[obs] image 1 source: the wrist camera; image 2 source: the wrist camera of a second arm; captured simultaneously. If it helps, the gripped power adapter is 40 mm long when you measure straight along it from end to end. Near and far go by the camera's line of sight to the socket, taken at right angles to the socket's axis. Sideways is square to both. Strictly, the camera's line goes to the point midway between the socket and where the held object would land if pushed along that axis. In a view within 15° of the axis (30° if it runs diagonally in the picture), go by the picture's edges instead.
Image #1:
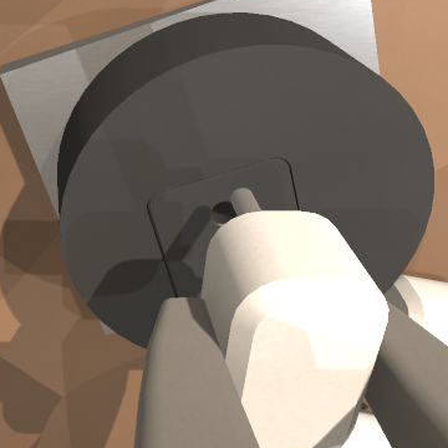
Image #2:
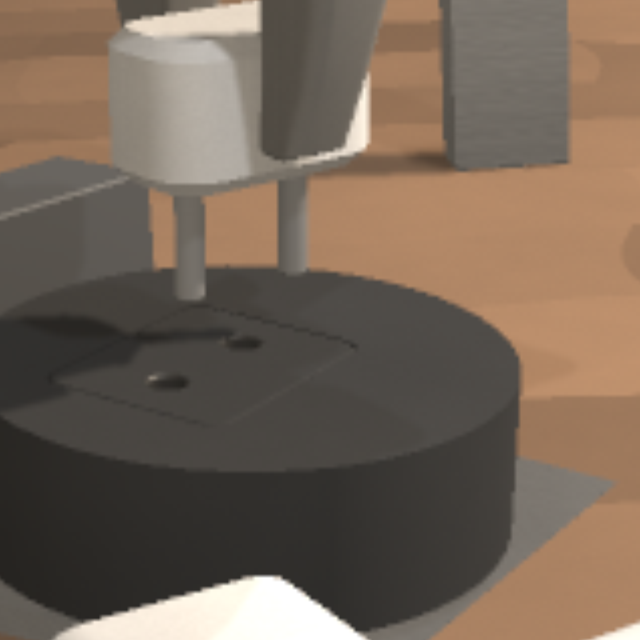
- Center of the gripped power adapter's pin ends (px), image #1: (234, 236)
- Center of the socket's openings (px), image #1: (233, 247)
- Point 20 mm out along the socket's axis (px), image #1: (261, 306)
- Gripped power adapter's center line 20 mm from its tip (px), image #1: (262, 300)
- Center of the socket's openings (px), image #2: (205, 361)
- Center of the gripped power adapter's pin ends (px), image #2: (242, 285)
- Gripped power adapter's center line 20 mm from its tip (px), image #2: (241, 156)
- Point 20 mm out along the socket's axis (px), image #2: (207, 232)
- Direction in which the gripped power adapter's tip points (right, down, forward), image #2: [-0.01, 0.95, 0.31]
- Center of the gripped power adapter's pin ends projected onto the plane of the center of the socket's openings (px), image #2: (241, 341)
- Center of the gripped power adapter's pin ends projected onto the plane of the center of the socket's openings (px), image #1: (223, 213)

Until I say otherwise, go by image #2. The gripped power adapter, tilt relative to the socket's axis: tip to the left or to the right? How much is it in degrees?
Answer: 1 degree right

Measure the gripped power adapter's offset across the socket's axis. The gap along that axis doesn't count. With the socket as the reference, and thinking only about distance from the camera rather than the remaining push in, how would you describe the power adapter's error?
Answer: Further from the camera than the target

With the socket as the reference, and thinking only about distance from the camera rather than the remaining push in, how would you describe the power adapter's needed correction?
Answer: Closer to the camera

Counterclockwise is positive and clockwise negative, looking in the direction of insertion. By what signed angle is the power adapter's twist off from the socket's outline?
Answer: -19°

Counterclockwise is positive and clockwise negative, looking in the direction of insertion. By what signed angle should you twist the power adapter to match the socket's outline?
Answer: +19°
